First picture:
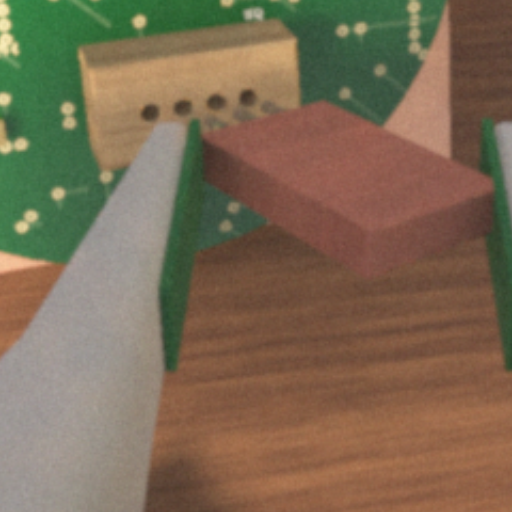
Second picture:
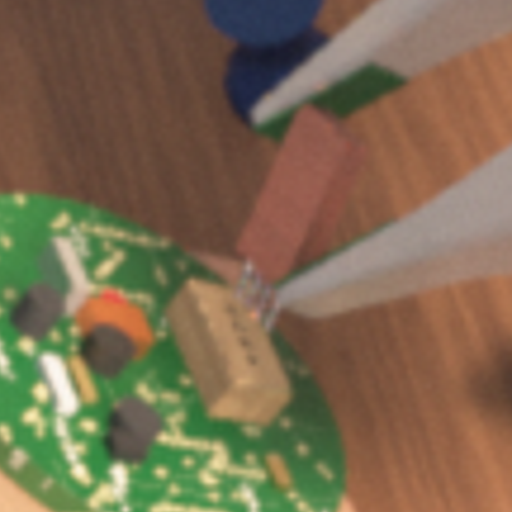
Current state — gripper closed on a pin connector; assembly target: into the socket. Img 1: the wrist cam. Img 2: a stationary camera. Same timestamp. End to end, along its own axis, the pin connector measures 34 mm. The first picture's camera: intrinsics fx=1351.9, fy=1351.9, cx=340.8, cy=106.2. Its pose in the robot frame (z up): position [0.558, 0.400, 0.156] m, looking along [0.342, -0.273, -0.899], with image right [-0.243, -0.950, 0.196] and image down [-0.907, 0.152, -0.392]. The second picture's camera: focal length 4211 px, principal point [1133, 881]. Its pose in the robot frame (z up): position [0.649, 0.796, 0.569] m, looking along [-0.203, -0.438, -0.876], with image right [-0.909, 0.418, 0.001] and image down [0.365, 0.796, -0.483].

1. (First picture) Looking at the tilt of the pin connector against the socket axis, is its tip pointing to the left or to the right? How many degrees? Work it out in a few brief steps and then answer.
Tip at [223, 117]
30 mm back along its center line: [410, 215]
If it were straight, that would be at [307, 243]
The difference has a component of 110.4 px to the right
At about 11.24 px/mm, that's 110.4 / 11.24 = 9.8 mm
Its back end leans asin(9.8 / 30) = 19° that way, so its tip points to the left
So: 19 degrees left

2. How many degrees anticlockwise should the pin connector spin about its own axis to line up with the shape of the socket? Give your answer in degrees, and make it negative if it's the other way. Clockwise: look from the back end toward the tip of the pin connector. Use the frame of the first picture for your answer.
2

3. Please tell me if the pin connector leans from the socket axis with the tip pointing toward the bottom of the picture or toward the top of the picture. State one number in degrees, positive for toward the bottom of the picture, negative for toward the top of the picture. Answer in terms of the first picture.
1
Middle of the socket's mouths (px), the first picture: [200, 106]
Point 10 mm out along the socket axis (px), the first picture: [222, 141]
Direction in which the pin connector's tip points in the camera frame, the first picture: [-0.60, -0.28, 0.75]
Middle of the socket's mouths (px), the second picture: [242, 335]
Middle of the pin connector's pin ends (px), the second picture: [251, 312]
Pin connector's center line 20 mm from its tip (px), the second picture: [301, 202]
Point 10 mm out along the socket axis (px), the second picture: [275, 292]
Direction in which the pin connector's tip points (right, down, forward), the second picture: [-0.46, 0.83, 0.32]
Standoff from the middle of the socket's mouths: 3.5 mm
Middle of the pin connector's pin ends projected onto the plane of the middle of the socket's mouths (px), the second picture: [240, 327]
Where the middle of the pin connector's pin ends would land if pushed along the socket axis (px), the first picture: [215, 105]
